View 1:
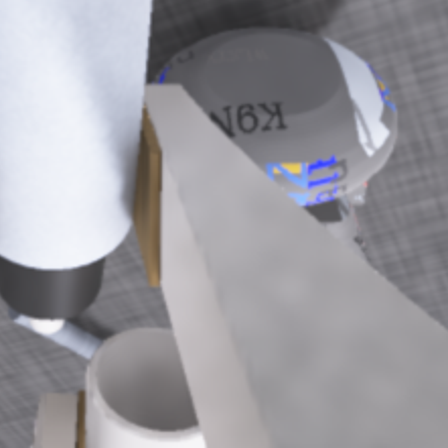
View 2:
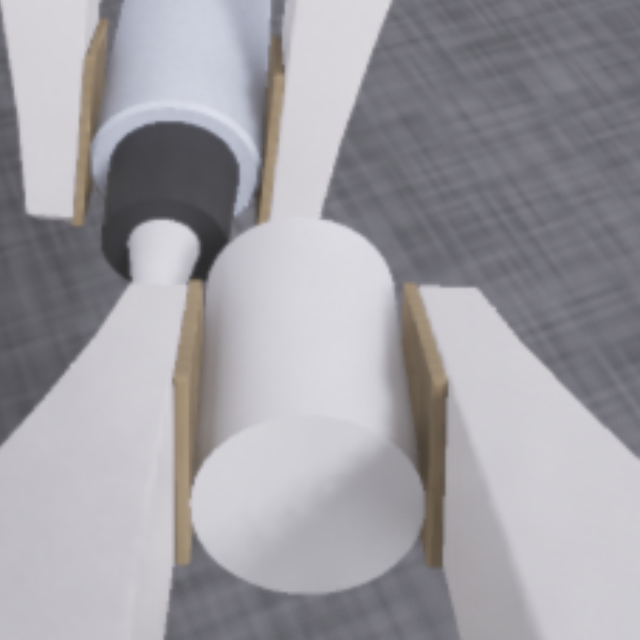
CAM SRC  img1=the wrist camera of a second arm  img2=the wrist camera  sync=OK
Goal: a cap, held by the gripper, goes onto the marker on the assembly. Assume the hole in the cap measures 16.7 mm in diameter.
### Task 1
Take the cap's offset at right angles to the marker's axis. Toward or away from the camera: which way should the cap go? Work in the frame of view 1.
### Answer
Away from the camera
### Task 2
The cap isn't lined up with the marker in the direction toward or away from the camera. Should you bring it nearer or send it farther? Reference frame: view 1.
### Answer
Farther
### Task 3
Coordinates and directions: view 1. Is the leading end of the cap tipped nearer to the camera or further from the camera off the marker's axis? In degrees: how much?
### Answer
10° further
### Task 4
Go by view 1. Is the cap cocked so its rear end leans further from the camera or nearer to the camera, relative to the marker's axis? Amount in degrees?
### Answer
10° nearer
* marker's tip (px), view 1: [46, 317]
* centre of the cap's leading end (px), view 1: [158, 378]
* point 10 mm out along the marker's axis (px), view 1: [45, 366]
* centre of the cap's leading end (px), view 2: [299, 295]
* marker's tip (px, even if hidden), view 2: [156, 301]
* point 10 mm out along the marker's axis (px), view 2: [145, 375]
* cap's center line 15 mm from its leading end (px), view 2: [303, 395]
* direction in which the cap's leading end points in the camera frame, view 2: [0.02, -0.40, 0.92]
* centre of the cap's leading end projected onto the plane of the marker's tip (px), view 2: [299, 271]
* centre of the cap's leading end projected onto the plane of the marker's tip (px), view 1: [160, 361]
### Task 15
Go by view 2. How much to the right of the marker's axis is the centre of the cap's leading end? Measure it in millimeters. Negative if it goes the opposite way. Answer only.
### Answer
15
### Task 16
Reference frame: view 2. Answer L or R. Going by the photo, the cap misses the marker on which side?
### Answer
R
